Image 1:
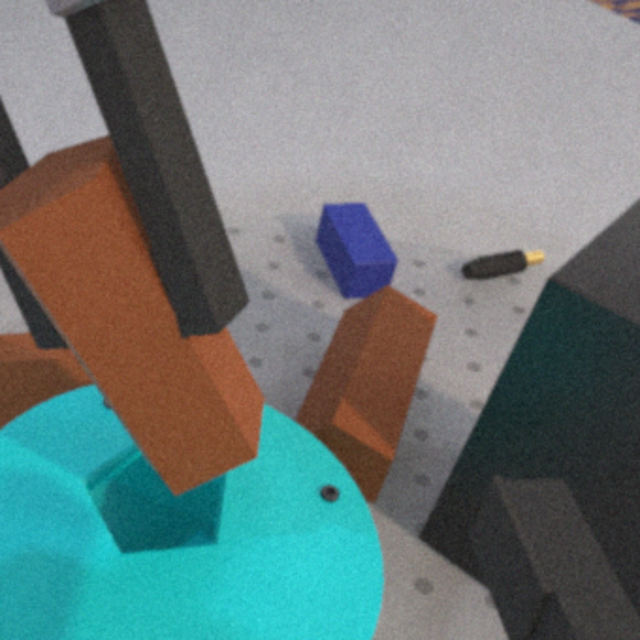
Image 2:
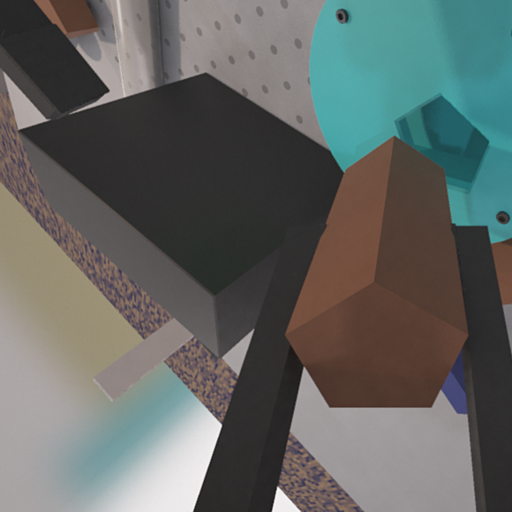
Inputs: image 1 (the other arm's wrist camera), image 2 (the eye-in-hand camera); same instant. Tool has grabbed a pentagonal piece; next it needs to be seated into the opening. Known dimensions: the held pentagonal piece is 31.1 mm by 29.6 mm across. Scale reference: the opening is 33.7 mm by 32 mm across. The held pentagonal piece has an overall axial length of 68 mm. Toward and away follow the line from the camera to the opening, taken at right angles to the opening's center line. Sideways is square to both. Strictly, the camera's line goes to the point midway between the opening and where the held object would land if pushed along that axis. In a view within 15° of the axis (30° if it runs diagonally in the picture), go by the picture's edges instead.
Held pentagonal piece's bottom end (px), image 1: (206, 439)
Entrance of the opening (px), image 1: (157, 494)
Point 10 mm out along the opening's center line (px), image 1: (160, 467)
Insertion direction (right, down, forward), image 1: [-0.07, 0.70, 0.71]
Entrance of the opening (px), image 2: (440, 147)
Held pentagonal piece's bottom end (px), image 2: (395, 183)
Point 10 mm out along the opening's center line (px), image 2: (424, 159)
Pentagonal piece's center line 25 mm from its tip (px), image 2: (391, 225)
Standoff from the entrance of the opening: 16.4 mm
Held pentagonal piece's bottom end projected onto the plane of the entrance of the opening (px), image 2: (421, 161)
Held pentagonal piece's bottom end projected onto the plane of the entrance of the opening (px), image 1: (199, 484)
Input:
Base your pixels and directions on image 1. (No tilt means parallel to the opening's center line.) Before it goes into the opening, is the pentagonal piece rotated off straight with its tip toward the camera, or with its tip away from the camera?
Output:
It's rotated with its tip toward the camera.
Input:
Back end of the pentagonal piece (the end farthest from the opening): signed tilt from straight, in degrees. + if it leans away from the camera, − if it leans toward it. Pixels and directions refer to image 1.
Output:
6°
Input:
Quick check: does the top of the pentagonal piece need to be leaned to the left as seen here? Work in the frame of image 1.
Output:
No.
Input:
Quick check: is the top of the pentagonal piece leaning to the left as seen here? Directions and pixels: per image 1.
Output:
Yes.
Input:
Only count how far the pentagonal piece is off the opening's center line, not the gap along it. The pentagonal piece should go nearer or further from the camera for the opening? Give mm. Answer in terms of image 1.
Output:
Nearer, 4.4 mm.
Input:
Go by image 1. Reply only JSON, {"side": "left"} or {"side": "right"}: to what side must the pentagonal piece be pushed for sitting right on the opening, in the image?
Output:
{"side": "left"}
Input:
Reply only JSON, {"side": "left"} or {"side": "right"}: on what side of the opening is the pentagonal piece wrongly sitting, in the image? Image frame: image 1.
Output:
{"side": "right"}
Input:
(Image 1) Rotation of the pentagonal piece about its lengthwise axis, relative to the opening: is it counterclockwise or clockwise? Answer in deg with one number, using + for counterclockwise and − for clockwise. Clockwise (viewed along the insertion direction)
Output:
0
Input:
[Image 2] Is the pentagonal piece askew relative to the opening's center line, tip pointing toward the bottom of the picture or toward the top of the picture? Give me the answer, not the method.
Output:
Up
